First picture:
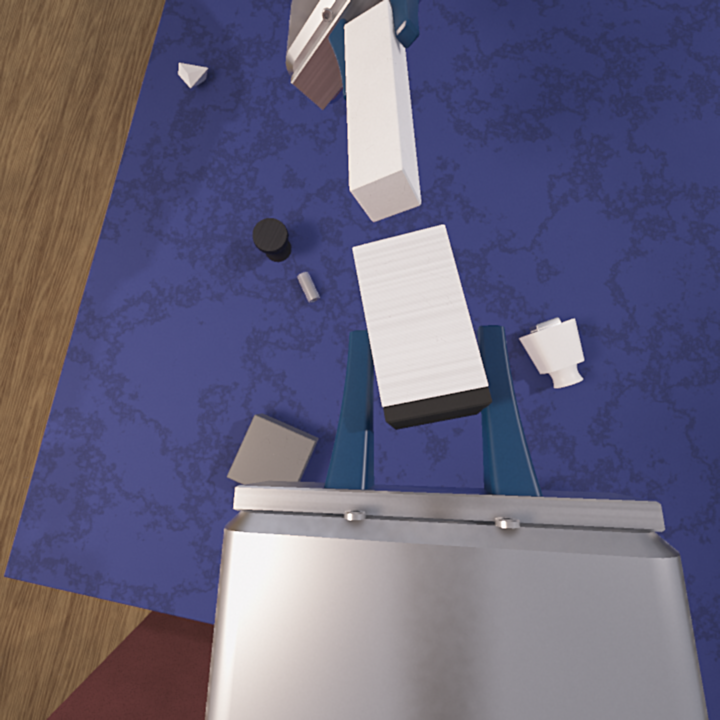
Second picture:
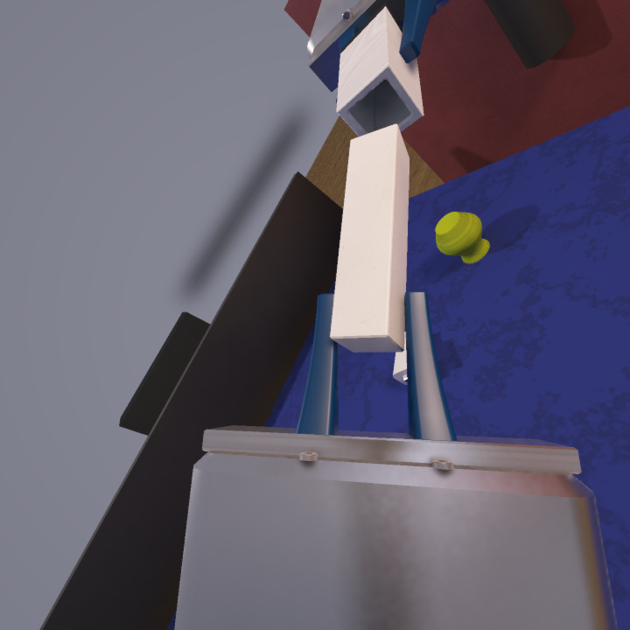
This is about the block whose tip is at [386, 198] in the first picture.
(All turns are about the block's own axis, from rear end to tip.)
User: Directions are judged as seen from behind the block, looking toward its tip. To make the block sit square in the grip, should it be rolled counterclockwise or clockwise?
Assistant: Clockwise

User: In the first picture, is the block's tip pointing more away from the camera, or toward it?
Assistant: Toward

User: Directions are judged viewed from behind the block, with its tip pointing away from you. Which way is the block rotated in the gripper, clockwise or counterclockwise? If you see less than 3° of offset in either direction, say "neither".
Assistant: Counterclockwise

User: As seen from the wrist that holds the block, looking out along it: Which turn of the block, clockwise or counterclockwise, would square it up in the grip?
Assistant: Clockwise
